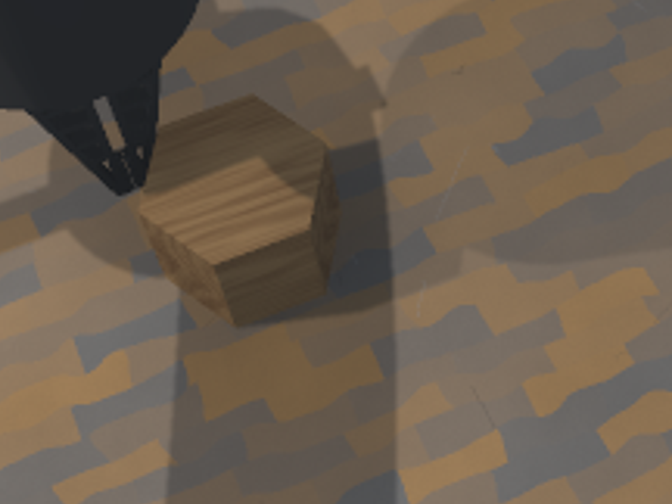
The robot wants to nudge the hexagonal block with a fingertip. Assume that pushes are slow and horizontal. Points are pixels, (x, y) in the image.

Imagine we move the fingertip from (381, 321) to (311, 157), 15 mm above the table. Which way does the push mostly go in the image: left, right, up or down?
up

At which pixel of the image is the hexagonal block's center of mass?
(243, 211)

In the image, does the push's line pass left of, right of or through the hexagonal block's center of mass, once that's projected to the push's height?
Right of it

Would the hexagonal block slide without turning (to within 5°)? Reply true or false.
false
